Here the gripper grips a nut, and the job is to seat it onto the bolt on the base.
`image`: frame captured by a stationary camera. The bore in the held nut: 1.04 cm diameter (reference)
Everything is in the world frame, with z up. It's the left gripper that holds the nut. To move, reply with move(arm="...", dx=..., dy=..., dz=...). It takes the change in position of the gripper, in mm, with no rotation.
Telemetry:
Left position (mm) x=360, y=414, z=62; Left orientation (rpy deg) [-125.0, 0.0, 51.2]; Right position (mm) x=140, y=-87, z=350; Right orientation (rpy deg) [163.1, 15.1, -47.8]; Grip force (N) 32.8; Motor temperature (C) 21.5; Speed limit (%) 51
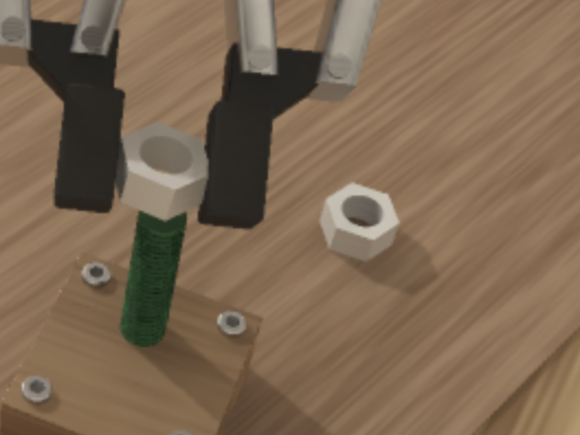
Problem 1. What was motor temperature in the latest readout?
21.5 C

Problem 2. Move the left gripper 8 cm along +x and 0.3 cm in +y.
move(arm="left", dx=80, dy=3, dz=0)
